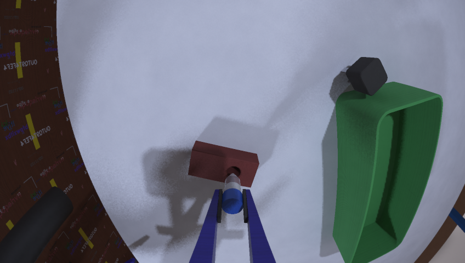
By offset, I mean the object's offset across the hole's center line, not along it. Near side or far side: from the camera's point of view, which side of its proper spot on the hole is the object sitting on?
Near side
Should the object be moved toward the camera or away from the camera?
away from the camera
